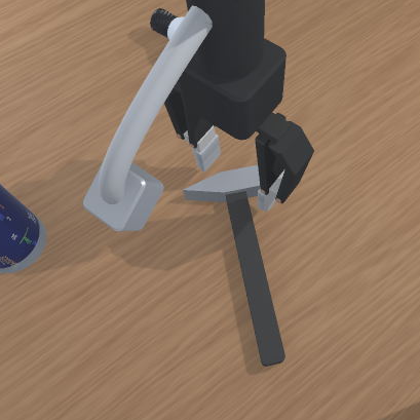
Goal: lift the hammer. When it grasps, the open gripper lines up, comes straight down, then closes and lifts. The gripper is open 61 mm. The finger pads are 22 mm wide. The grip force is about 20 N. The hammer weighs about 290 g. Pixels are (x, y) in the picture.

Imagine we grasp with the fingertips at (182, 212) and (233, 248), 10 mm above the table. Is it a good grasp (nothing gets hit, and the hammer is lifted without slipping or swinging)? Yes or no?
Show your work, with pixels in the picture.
Way in: a finger hits the hammer at (245, 239).
Answer: No
